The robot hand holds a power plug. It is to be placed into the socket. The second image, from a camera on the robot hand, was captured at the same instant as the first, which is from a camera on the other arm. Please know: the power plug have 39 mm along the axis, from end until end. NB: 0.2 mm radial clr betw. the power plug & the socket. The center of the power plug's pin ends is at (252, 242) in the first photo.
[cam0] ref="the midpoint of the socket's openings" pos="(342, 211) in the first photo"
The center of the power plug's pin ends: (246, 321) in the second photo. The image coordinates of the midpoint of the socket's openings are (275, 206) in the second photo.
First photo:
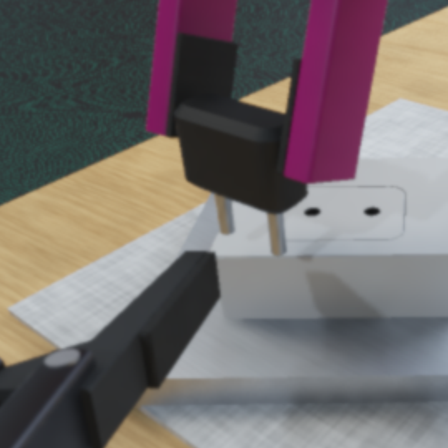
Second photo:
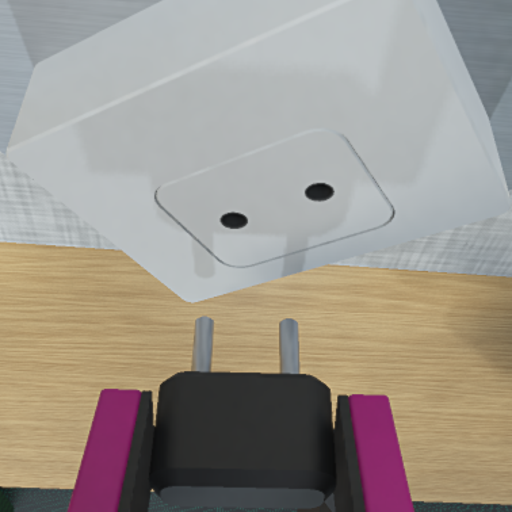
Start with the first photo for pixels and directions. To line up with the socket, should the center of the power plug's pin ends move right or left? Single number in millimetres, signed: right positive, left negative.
+27.0
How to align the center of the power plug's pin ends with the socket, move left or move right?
right
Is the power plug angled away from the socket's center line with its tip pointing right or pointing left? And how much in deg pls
left, 3 degrees
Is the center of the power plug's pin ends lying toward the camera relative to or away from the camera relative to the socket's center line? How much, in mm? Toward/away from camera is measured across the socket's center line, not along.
toward, 20.7 mm
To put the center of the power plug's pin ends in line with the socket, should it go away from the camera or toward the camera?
away
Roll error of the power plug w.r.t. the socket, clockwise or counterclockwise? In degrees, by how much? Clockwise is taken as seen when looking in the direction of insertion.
clockwise, 31 degrees
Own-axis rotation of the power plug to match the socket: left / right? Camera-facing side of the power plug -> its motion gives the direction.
right
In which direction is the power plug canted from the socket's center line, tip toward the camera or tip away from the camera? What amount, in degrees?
toward, 2 degrees
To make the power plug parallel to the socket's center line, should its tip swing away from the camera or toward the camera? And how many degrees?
away, 2 degrees
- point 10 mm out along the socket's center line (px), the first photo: (340, 184)
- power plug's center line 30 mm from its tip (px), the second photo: (243, 452)
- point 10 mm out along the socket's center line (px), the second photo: (275, 249)
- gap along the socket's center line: 6.8 mm
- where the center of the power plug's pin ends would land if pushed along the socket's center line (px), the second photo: (247, 295)
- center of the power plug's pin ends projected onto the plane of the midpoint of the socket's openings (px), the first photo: (256, 261)
